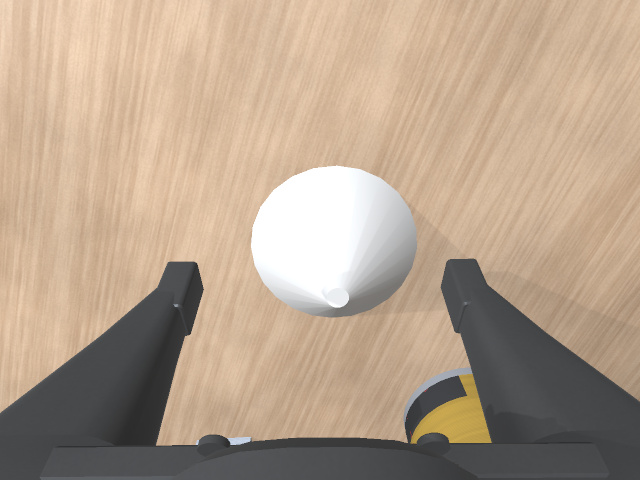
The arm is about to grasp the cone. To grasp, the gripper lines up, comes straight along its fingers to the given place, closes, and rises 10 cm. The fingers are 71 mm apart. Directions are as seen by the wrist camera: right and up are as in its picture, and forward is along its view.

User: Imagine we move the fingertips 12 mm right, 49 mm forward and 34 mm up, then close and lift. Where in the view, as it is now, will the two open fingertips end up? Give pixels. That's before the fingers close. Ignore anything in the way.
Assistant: [262, 183] and [437, 181]

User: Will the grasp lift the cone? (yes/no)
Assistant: no

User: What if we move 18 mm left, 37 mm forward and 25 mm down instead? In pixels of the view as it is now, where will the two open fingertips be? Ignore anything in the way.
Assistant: [180, 333] and [367, 332]

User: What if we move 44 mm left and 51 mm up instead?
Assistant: [51, 101] and [292, 98]

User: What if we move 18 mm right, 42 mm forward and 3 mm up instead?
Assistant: [276, 258] and [458, 256]
